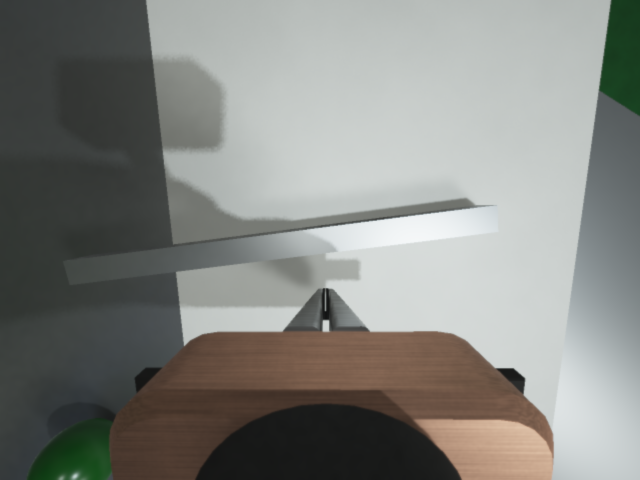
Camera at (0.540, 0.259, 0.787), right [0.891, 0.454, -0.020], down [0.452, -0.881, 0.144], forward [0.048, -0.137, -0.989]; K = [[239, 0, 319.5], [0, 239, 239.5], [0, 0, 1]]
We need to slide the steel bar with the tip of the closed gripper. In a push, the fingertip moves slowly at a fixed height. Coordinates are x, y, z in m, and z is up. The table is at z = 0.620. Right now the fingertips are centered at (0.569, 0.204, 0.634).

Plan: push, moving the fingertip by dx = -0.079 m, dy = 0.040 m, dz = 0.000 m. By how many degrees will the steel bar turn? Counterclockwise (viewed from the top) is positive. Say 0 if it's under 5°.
13

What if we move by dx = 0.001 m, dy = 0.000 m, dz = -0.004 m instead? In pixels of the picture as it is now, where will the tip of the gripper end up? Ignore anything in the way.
(327, 297)

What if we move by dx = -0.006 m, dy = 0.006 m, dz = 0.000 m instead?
(322, 288)

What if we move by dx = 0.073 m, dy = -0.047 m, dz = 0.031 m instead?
(400, 442)
